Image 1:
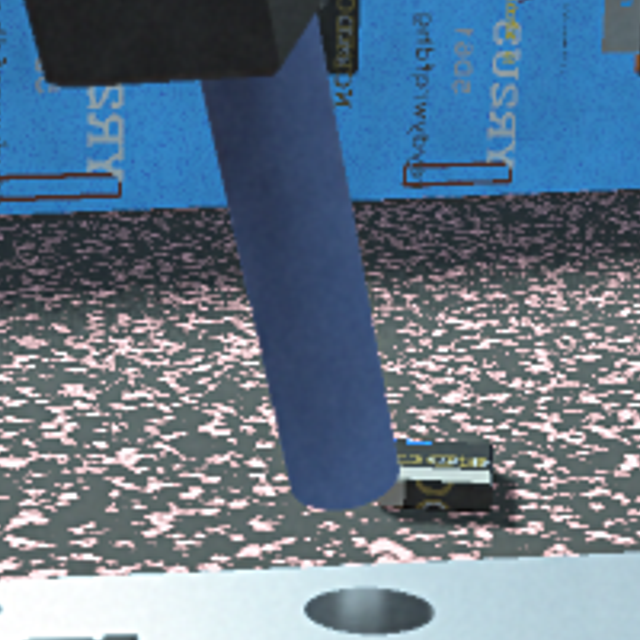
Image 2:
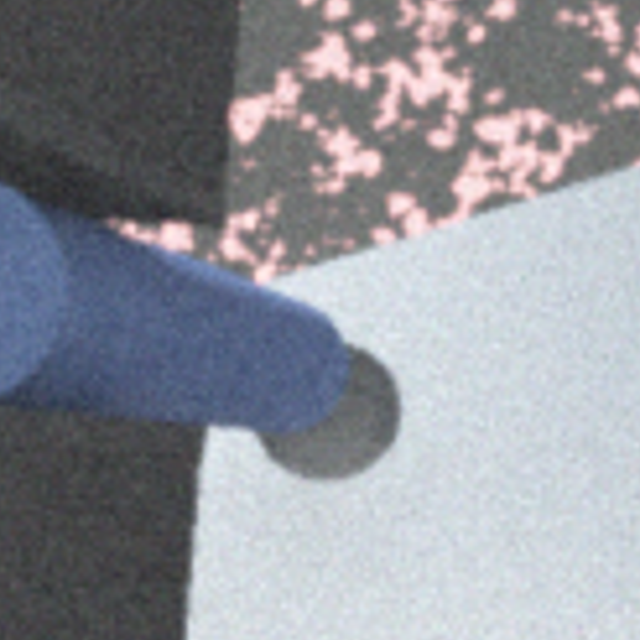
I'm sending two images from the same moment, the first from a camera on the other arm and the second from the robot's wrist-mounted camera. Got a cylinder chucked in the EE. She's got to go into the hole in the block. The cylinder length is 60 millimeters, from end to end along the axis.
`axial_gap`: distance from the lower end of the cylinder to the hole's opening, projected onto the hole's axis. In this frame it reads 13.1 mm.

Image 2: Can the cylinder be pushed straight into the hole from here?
No. Swing the cylinder's tail end 12 degrees right and 17 degrees to the far side, pivoting on its bottom. Shift the cylinder 0.28 cm right and 0.11 cm to the far side. Then guide it straight in.
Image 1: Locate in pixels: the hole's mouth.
(369, 610)
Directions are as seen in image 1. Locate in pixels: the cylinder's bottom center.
(345, 477)
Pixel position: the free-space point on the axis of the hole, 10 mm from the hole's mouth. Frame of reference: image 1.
(373, 506)
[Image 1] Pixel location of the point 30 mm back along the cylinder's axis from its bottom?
(283, 174)
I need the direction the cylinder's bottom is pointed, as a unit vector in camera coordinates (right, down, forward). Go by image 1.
[0.12, 0.85, 0.51]
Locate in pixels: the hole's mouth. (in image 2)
(326, 409)
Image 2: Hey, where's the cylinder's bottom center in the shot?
(282, 366)
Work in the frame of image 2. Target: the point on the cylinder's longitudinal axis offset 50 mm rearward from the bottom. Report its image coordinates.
(40, 309)
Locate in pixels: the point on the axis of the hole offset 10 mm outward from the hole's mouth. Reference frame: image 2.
(319, 362)
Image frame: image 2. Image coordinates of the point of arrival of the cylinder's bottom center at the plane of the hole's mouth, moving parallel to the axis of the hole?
(294, 428)
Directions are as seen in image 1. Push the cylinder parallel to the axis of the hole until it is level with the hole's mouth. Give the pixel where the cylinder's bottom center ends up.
(340, 614)
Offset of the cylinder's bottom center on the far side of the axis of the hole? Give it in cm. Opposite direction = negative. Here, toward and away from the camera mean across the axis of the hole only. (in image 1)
-0.13
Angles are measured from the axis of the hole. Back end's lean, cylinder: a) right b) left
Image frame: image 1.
b
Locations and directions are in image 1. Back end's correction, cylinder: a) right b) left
a
